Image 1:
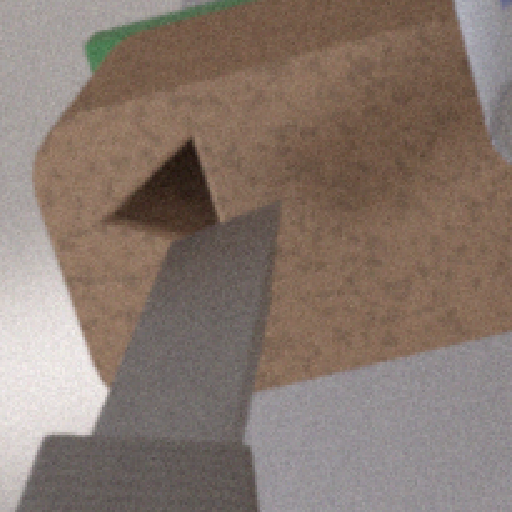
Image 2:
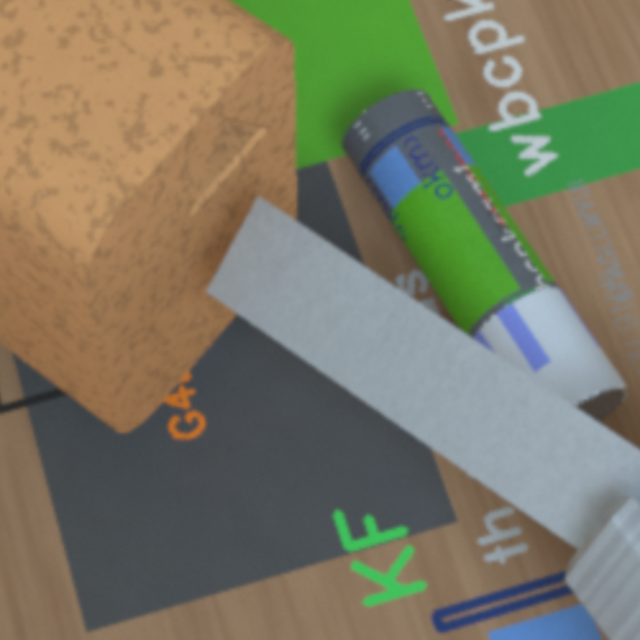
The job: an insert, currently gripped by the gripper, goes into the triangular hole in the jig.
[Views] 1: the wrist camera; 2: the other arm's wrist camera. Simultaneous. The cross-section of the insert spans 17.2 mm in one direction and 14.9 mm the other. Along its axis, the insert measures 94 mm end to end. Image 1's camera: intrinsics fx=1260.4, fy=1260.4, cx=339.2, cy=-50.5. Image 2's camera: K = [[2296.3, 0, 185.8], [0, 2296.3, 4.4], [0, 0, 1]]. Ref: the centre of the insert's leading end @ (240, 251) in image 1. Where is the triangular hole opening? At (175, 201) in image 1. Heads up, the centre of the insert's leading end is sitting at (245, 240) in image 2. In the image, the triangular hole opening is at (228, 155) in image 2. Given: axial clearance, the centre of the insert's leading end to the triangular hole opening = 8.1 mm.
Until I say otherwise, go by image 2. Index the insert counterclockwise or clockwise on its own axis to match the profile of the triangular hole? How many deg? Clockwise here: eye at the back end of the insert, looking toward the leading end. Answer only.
counterclockwise, 22°
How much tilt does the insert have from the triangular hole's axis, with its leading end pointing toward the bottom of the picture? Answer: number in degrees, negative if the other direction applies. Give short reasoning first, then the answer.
Leading end at (245, 240)
50 mm back along its center line: (519, 426)
If it were straight, that would be at (516, 431)
The difference has a component of 5.8 px toward the top of the picture
At about 6.91 px/mm, that's 5.8 / 6.91 = 0.8 mm
Its back end leans asin(0.8 / 50) = 1° that way, so its leading end points toward the bottom of the picture
So: 1
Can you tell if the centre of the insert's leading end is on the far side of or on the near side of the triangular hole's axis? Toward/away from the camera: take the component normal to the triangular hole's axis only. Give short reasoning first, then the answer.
Image 2: leading end at (245, 240), triangular hole at (228, 155)
Image 1: leading end at (240, 251), triangular hole at (175, 201)
Let g be the gap along the axis, d the offset away from image 2's camera, and s the offset downward in image 2
s ≈ 9.3 mm
In image 2 it looks 9.5 mm out along the axis: 0.95 g + 0.31 d = 9.5
In image 1 it looks 3.1 mm out along the axis: 0.41 g - 0.78 d + 0.48 s = 3.1
Solving: g = 8.0 mm, d = 6.0 mm
So: far side
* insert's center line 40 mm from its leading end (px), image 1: (198, 403)
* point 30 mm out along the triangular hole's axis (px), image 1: (137, 296)
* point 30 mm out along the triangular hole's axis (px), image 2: (388, 264)
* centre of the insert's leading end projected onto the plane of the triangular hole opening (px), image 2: (203, 211)
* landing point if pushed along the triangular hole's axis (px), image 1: (246, 228)
